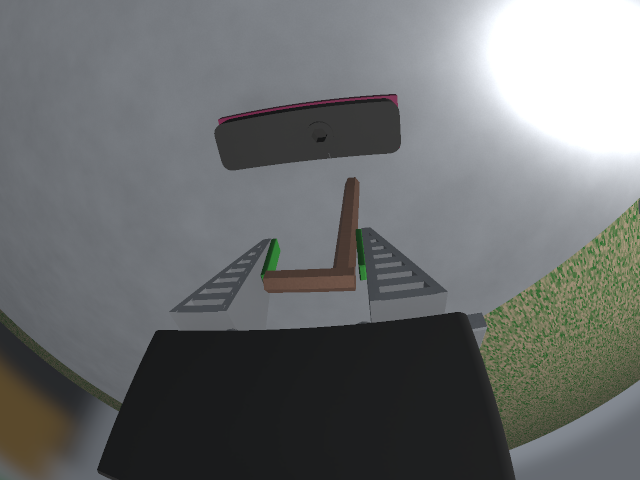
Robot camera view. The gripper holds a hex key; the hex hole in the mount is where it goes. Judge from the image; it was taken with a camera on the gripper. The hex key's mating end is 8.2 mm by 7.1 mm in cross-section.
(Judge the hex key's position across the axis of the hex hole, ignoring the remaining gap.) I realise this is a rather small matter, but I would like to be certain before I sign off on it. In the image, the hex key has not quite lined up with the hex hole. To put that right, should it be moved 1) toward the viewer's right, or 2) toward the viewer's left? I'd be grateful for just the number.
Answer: 2

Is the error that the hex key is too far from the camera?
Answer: Yes

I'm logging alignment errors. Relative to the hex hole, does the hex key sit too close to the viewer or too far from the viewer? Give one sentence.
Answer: It sits too far from the viewer.

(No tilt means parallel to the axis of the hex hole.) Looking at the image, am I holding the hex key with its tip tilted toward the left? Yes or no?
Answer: No

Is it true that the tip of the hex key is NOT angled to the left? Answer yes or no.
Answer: yes

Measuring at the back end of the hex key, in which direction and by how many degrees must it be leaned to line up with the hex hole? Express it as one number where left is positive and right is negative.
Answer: -3°
